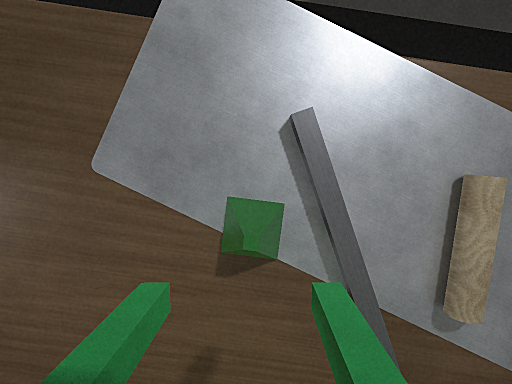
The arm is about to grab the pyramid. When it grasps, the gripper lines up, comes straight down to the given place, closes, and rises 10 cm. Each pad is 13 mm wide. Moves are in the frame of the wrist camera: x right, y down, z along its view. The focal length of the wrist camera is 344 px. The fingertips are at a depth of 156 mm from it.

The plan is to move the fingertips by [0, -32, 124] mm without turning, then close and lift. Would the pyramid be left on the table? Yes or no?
Yes

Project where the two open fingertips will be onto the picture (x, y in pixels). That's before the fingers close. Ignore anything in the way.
[208, 211] and [286, 211]

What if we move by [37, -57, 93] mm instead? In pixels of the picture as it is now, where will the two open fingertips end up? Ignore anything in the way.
[253, 178] and [342, 177]
